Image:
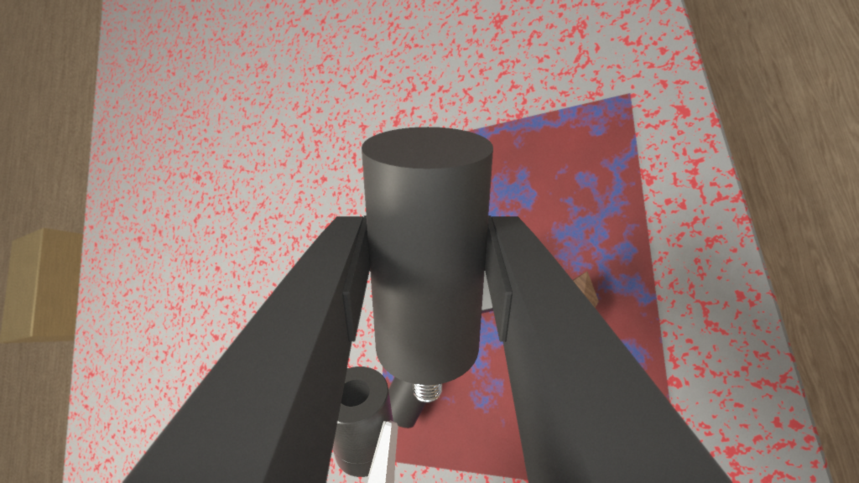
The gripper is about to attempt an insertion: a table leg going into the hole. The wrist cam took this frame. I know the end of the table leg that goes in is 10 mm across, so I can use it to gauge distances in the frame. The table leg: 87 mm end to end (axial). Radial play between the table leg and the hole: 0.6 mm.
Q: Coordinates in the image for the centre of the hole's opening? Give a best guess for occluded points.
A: (353, 392)
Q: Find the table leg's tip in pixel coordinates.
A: (427, 390)
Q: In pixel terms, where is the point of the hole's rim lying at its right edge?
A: (369, 389)
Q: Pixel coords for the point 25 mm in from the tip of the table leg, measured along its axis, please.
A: (427, 337)
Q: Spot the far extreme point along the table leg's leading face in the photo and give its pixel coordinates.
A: (424, 380)
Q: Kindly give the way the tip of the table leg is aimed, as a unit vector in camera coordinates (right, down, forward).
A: [0.00, 0.86, 0.51]
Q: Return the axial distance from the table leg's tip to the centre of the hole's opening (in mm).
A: 0.4
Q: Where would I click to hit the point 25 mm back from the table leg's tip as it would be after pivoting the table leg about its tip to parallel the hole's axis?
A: (423, 338)
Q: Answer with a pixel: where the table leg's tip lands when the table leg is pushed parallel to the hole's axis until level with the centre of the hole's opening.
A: (427, 391)
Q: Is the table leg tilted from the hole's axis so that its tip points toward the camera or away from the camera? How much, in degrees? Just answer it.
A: 1° toward
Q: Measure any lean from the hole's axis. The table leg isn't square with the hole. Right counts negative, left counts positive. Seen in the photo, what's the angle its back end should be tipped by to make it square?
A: 3°
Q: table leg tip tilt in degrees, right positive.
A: -3
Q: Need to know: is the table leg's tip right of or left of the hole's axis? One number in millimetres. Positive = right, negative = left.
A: 25.0
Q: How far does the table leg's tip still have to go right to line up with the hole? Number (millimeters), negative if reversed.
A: -25.0
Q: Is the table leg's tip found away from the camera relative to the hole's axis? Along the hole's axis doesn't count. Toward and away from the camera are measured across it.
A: No
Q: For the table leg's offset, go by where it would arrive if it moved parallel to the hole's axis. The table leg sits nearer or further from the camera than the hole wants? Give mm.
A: Nearer, 5.4 mm.
